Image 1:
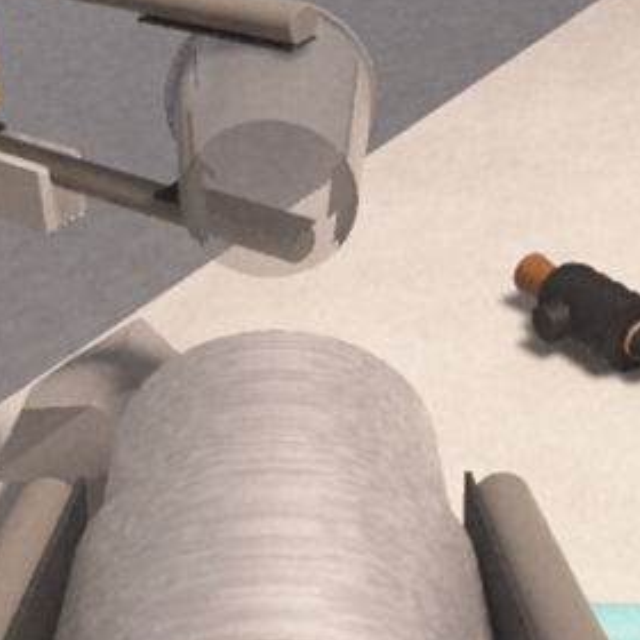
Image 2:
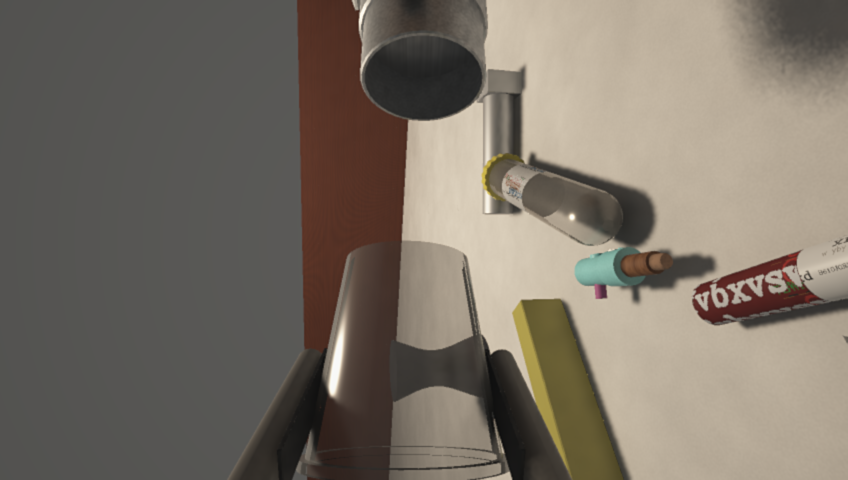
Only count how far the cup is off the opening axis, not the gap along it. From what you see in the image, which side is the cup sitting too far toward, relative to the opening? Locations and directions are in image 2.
The left
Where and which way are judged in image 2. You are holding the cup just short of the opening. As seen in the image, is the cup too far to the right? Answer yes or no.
No
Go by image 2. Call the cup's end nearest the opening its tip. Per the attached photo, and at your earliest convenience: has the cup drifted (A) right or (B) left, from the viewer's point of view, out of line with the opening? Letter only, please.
B
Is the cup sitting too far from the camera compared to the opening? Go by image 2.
No
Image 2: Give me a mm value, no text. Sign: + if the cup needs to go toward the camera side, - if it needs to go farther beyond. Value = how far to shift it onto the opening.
-1.6
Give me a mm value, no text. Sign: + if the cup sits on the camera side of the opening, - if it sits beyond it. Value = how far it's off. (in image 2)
1.6
